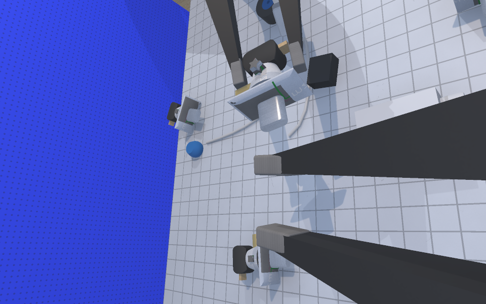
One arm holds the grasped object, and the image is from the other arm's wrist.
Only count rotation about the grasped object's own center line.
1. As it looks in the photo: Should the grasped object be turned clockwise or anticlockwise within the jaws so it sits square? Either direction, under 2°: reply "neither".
Clockwise
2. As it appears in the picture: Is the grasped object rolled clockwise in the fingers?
No
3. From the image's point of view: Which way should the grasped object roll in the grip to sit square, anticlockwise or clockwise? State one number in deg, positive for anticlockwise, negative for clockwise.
-14
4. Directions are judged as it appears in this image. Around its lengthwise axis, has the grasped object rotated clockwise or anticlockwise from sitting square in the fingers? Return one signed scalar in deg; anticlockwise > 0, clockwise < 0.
14
